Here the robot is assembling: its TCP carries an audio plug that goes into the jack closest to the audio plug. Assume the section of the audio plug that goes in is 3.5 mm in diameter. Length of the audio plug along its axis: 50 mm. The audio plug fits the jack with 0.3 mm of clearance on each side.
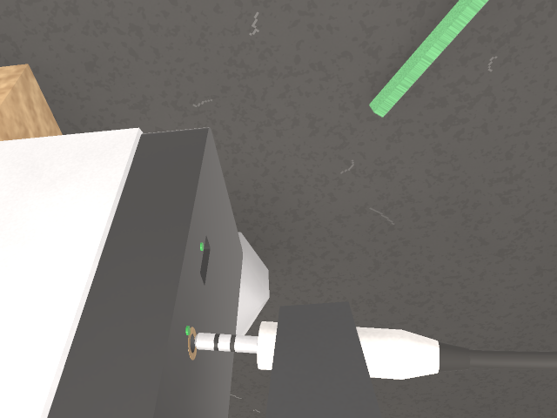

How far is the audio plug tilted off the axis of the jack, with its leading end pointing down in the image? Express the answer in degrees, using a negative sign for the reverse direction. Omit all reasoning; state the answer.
-6
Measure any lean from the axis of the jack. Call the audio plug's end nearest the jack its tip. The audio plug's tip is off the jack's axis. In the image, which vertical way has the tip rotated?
Up
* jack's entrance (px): (192, 343)
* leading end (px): (196, 340)
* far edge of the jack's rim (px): (195, 343)
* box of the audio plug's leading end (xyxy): [194, 334, 197, 346]
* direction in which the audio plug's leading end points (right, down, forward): [-0.99, -0.03, 0.13]
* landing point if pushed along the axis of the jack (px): (190, 341)
